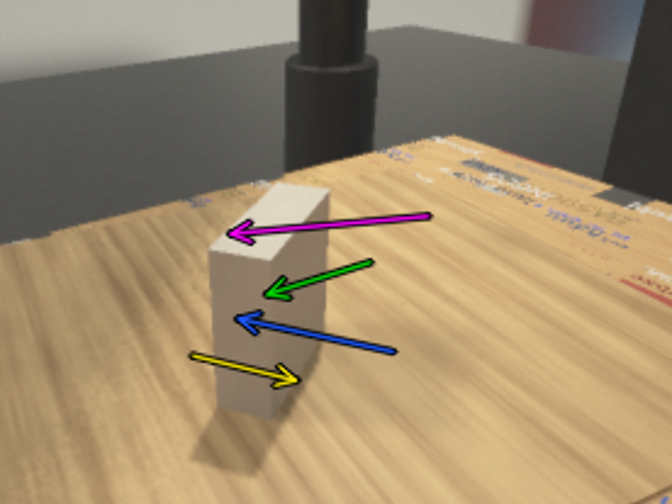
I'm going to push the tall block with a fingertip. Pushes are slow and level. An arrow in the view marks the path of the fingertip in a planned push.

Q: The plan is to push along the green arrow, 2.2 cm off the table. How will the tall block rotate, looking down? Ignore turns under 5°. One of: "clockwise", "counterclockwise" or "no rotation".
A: counterclockwise

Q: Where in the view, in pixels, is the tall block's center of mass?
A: [274, 295]

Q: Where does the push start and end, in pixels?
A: From [370, 262] to [267, 294]
